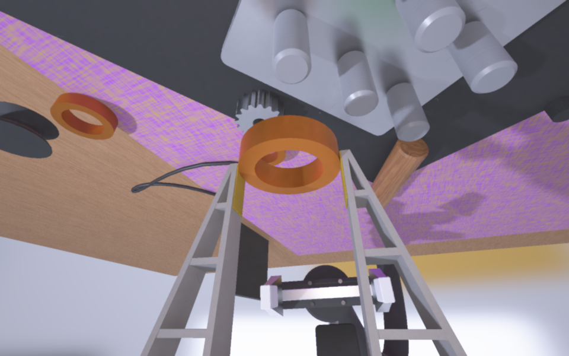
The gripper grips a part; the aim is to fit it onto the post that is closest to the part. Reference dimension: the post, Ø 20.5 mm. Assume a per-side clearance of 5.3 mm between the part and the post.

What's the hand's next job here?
Move the part 14.0 mm closer to the camera. Then guide it straight on.
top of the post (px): [291, 69]
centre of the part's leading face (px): [288, 150]
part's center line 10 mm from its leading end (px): [289, 167]
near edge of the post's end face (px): [291, 54]
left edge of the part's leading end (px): [241, 151]
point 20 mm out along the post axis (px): [292, 96]
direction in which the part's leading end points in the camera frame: [0.00, -0.86, 0.52]
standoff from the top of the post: 41.0 mm
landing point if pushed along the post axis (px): [288, 92]
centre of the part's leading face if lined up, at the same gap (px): [293, 129]
